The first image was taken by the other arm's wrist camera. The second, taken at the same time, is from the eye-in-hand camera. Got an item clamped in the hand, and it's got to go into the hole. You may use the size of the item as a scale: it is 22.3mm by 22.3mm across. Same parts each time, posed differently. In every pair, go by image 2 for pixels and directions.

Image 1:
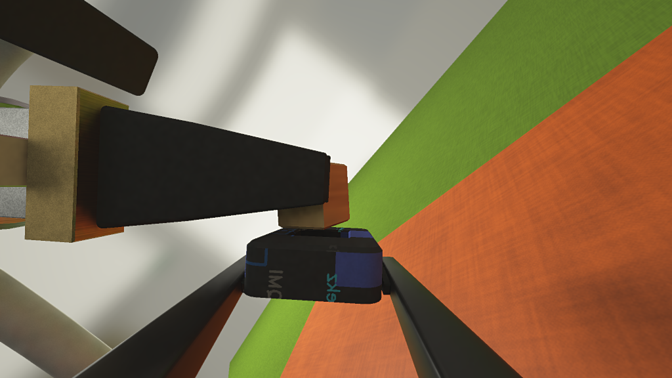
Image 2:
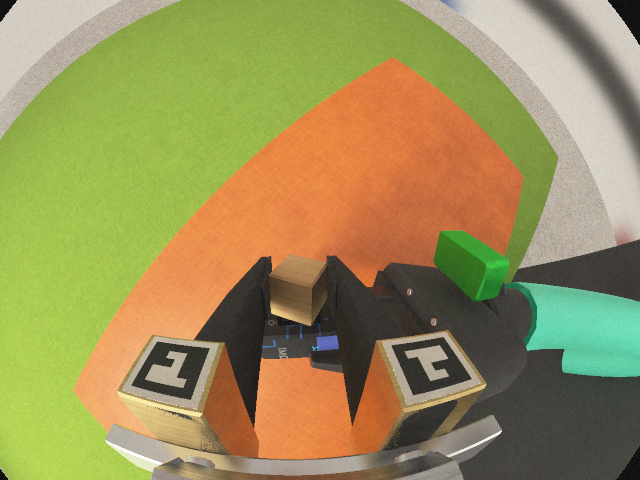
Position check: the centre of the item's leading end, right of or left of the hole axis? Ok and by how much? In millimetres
0 mm
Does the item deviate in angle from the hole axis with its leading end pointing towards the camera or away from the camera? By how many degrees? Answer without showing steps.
away, 5.2 degrees
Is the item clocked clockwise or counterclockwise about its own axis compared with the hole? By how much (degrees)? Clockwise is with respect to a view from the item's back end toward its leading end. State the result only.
clockwise, 25.3 degrees
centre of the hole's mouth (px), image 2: (299, 309)

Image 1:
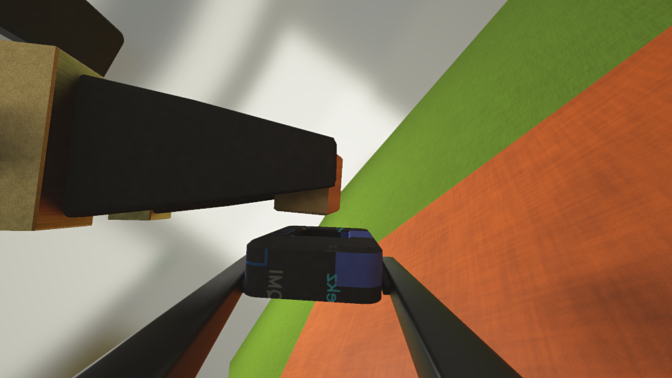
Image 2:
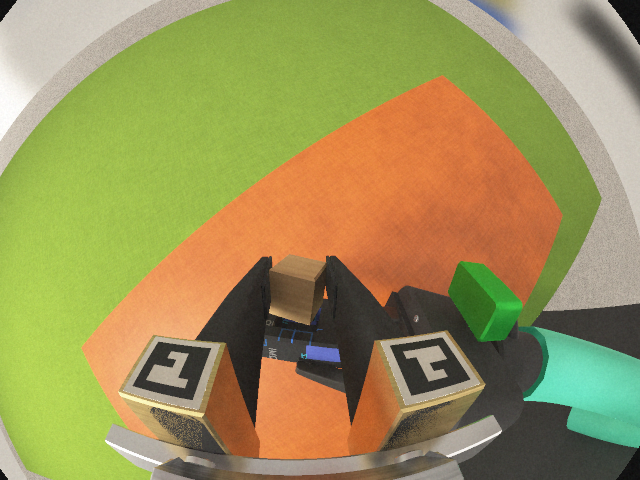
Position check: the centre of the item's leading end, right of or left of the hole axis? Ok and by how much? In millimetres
left, 1 mm
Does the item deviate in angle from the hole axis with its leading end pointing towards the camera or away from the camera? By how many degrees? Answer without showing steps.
towards, 1.1 degrees
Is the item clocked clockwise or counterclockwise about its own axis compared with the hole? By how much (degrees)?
clockwise, 10.0 degrees
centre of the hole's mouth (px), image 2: (298, 315)

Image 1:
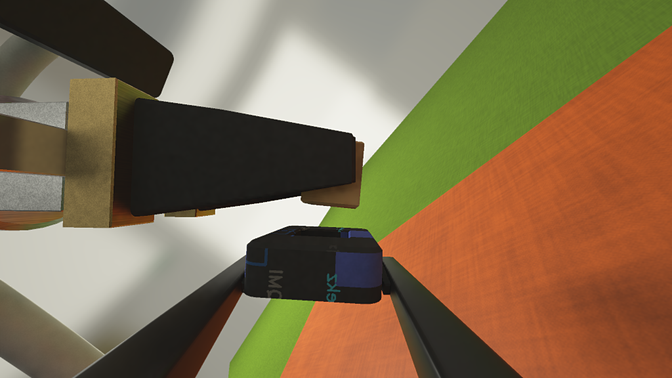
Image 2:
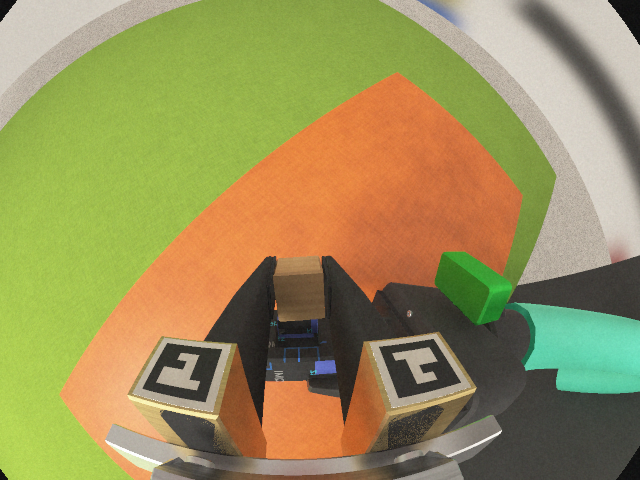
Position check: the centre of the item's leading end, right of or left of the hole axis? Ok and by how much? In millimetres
right, 3 mm
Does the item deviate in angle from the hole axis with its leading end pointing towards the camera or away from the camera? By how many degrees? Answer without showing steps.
towards, 3.2 degrees
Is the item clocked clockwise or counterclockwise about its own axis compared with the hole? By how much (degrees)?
clockwise, 0.5 degrees
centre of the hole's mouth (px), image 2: (297, 331)

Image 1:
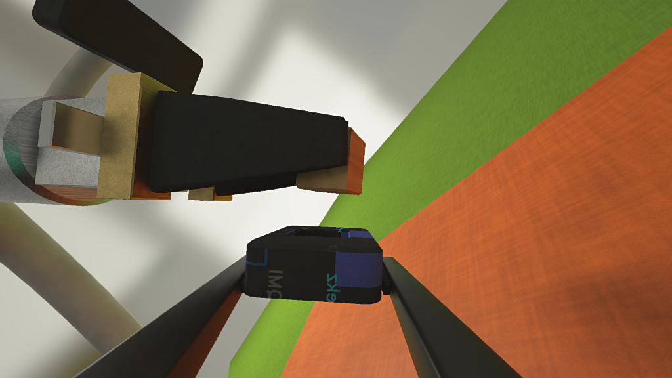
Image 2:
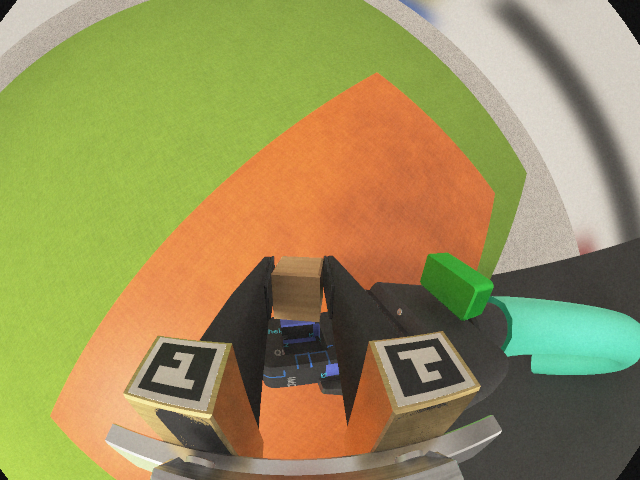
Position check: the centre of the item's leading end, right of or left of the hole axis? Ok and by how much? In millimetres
left, 2 mm
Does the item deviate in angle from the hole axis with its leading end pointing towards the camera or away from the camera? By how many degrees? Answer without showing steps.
towards, 2.9 degrees
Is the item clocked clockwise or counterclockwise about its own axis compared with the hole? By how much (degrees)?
clockwise, 18.0 degrees
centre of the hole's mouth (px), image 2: (303, 337)

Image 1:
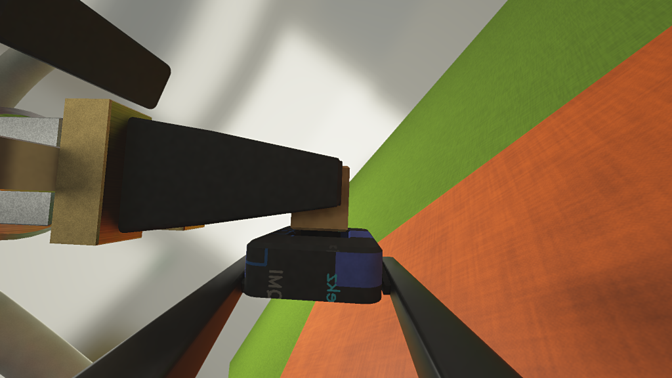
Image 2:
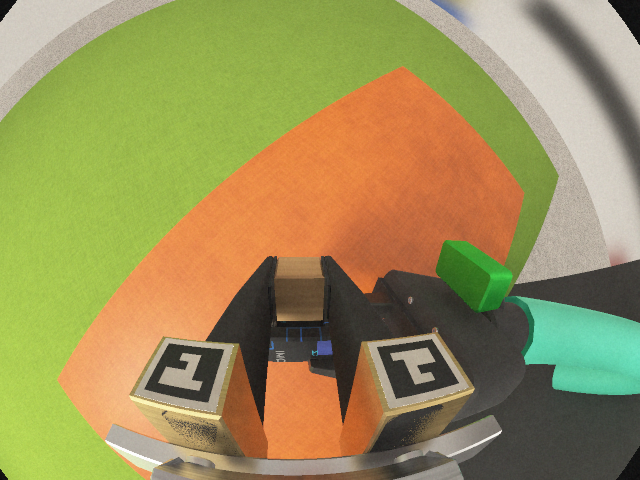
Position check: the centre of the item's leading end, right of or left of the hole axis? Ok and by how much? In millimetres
0 mm
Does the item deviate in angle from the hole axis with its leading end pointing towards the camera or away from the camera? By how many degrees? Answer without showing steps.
0.0 degrees
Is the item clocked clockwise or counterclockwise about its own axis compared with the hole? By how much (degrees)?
0.0 degrees
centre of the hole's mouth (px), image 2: (299, 312)
